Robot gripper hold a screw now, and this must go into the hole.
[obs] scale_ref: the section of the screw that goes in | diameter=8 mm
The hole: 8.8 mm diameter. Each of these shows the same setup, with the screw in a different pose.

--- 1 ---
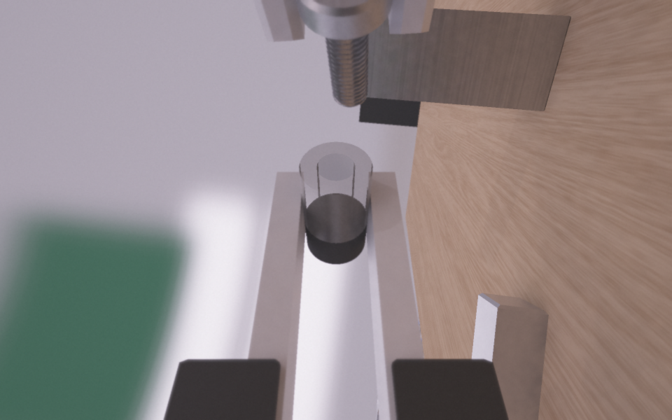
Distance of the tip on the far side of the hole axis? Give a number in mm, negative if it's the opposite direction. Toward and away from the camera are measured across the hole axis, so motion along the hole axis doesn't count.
+11
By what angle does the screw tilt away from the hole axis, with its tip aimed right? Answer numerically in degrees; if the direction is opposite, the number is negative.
+4
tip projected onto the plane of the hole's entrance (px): (348, 134)
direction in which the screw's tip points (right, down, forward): [0.07, 0.30, 0.95]

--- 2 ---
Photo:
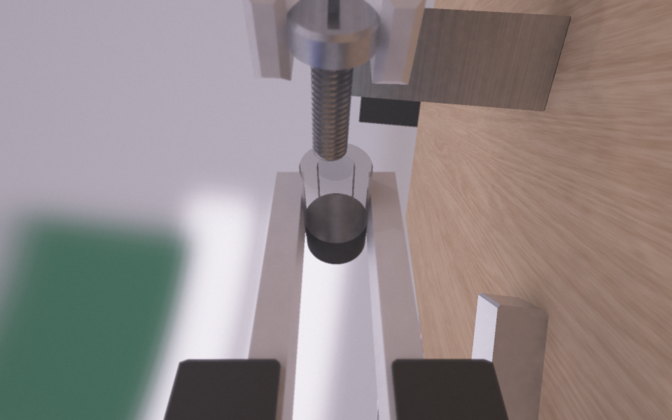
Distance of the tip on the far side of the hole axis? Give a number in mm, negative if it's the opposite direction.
+2
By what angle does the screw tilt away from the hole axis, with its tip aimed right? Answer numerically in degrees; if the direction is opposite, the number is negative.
-2
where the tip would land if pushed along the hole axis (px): (330, 160)
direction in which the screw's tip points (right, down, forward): [-0.03, 0.60, 0.80]

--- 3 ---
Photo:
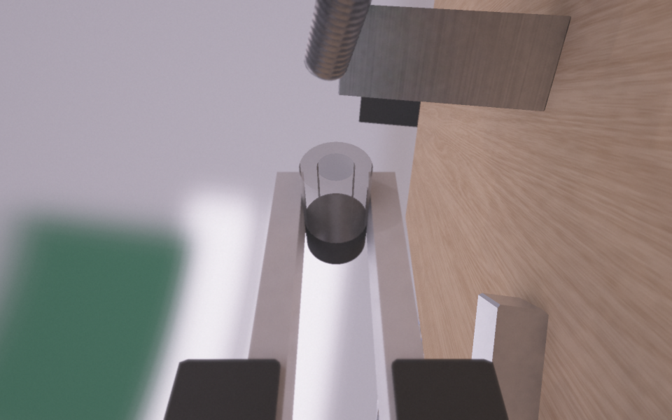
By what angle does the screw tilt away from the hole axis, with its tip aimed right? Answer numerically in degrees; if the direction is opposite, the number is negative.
-12
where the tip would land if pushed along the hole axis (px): (328, 166)
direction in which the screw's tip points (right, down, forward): [-0.21, 0.34, 0.92]

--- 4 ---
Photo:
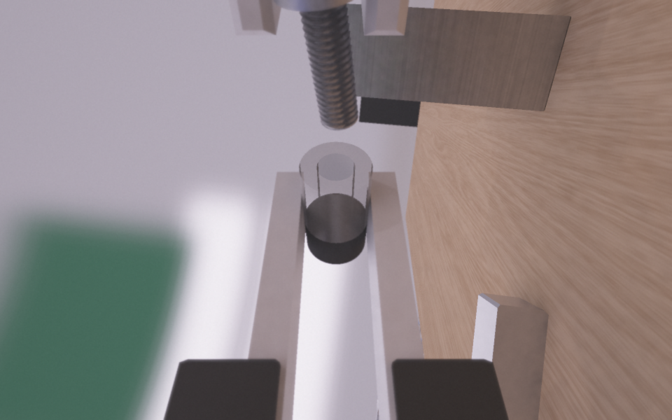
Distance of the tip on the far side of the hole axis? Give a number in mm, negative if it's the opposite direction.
+2
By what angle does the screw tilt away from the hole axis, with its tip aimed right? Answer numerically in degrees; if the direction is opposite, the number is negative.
+7
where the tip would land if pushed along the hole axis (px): (339, 161)
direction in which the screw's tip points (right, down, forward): [0.13, 0.63, 0.77]
